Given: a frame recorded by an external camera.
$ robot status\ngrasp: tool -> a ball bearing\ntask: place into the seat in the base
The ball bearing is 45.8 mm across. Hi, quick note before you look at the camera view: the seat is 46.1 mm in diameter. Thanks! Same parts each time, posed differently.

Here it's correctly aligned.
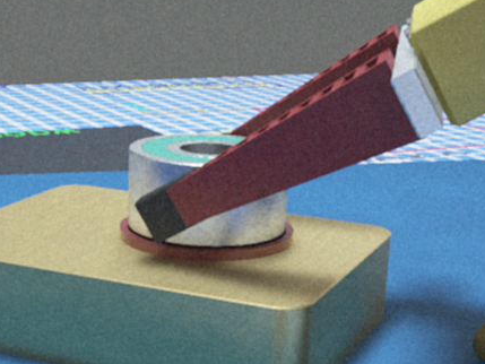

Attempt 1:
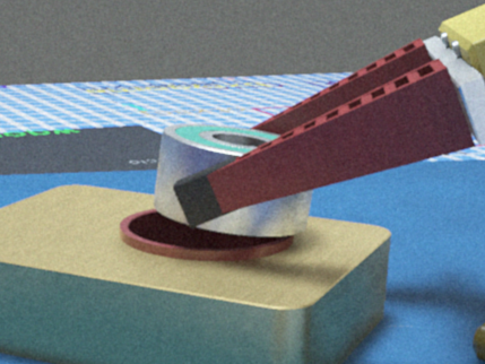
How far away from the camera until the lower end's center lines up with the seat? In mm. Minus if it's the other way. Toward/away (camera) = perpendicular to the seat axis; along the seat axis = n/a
-5.5
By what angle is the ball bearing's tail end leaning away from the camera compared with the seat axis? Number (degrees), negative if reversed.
1
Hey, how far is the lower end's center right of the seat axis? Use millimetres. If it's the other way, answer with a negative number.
6.7

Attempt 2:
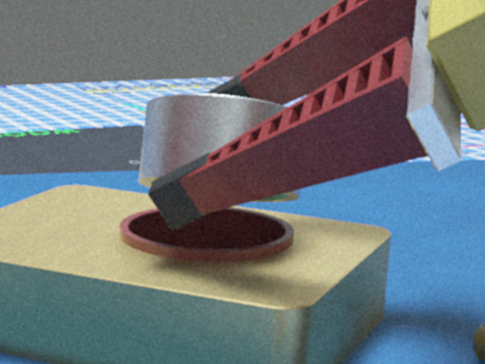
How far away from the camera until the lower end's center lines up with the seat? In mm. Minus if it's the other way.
6.2
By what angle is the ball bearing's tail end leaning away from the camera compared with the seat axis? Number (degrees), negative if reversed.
20
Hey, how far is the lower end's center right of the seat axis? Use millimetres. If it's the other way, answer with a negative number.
3.1

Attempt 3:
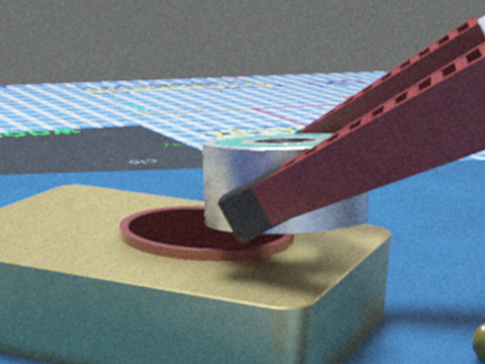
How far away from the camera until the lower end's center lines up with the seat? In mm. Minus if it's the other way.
10.7
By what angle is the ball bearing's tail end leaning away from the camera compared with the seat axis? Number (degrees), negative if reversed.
6
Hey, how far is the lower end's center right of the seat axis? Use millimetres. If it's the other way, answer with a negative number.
22.7

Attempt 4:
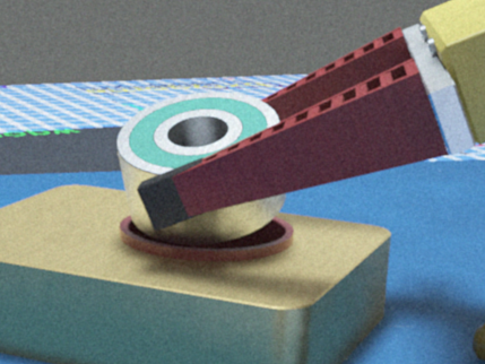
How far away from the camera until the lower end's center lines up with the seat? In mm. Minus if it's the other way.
-0.1
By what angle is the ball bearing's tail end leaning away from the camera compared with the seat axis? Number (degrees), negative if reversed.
-19
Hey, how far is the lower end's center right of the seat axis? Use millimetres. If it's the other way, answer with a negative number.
0.0

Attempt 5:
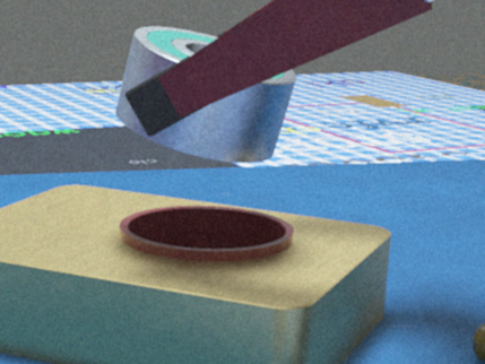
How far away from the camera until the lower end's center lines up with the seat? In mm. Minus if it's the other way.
4.5
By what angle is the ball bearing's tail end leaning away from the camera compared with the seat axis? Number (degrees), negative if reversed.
-6
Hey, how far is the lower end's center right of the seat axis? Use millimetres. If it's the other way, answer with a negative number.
-4.1

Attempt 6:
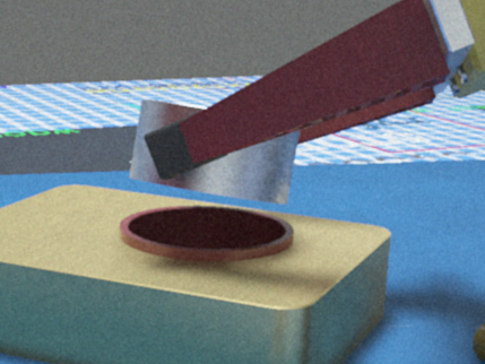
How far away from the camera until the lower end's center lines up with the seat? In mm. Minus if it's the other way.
2.3
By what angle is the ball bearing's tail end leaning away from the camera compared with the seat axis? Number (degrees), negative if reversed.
11
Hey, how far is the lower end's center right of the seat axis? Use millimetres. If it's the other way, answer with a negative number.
0.1

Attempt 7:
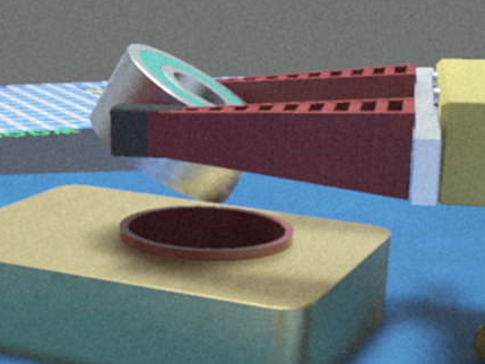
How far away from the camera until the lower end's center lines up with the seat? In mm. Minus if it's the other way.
1.2
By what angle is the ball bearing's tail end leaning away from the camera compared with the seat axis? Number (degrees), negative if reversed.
-6
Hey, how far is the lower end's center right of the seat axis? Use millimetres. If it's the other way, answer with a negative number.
-13.9
